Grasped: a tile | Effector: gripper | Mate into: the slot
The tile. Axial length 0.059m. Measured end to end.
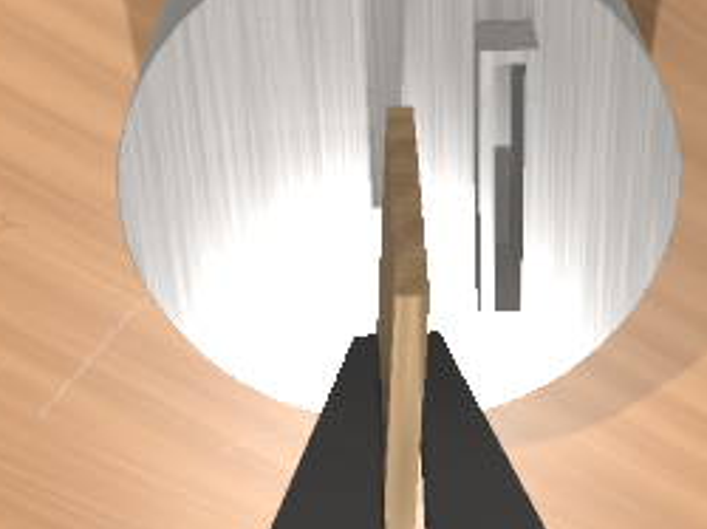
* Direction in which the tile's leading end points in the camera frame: [-0.06, -0.46, 0.88]
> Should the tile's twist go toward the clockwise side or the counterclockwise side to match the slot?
counterclockwise
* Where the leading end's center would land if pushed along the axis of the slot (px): [392, 218]
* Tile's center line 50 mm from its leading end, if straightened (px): [401, 430]
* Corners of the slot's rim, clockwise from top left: [494, 64], [525, 63], [521, 311], [493, 312]
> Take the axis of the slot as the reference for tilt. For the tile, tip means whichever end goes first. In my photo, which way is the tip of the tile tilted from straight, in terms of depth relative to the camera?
Away from the camera
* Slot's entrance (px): [508, 194]
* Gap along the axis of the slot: 6.1 mm
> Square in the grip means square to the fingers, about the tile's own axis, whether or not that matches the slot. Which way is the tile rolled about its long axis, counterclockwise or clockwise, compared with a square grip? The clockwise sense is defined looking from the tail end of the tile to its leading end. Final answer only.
Clockwise
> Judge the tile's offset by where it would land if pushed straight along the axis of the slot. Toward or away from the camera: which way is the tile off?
Away from the camera
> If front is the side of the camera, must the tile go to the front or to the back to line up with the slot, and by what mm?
To the front, 2.1 mm.
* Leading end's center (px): [393, 237]
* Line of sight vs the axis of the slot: 29.9°
